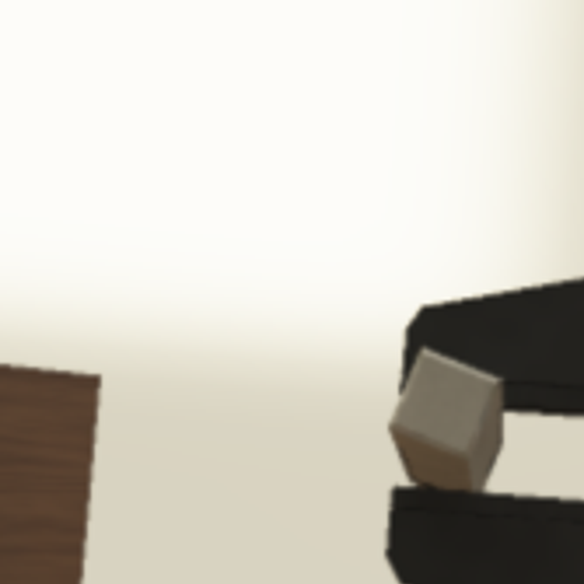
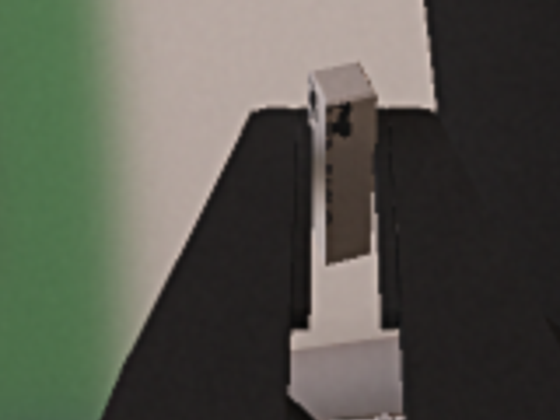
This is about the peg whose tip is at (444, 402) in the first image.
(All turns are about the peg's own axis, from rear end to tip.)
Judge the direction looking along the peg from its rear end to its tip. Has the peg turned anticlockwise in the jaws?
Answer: Yes
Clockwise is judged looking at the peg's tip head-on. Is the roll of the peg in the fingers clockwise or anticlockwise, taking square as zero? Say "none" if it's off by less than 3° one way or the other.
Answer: Clockwise
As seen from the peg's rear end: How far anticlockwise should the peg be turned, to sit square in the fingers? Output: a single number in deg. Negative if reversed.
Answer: -18
